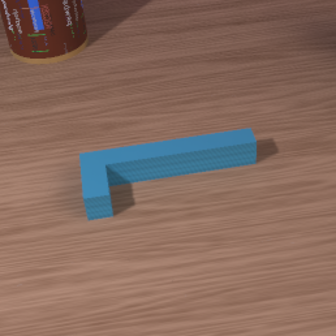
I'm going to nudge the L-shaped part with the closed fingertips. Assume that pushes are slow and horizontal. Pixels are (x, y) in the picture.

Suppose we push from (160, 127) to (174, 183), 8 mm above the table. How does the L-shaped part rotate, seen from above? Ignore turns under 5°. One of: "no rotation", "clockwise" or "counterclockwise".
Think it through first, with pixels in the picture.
In the picture, it goes mostly down.
The center of mass is at (154, 165).
The push's line passes right of the center of mass.
Pushing down, right of the center of mass, turns it clockwise.
Answer: clockwise
